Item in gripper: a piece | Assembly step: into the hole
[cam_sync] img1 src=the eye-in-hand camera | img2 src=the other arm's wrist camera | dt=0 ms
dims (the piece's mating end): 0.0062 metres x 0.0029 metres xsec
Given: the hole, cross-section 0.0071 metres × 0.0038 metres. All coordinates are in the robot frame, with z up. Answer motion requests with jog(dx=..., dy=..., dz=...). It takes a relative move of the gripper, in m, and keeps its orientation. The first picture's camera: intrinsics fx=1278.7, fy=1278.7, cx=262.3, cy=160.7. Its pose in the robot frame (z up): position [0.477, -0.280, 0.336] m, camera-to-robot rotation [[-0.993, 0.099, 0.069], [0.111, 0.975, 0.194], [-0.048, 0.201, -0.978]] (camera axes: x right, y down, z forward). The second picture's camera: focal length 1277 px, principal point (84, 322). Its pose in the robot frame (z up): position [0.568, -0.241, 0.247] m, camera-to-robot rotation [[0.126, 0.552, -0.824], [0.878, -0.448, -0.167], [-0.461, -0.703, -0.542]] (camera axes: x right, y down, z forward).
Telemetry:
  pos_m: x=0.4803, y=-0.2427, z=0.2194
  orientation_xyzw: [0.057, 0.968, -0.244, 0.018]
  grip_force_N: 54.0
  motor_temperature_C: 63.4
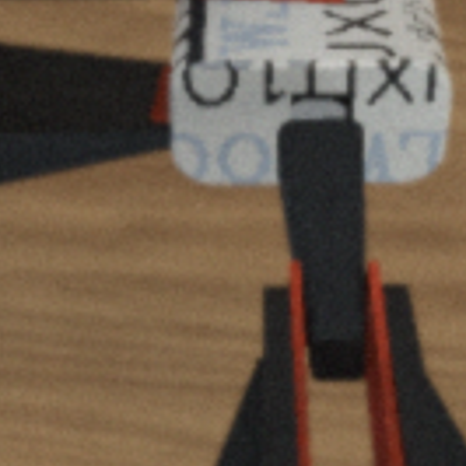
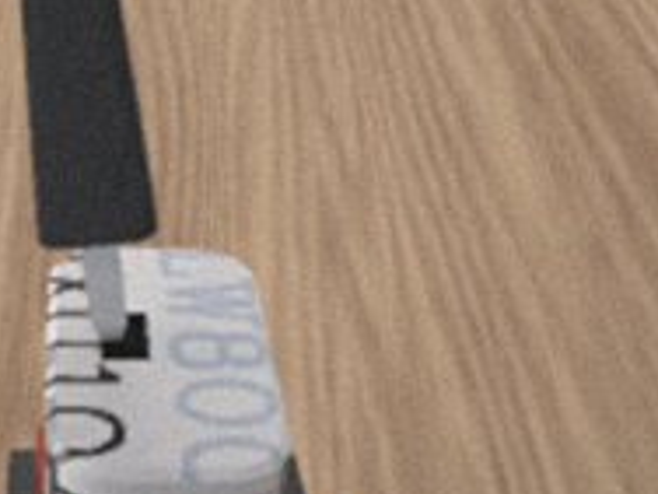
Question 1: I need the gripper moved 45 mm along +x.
jog(dx=0.0450, dy=0.0000, dz=0.0000)
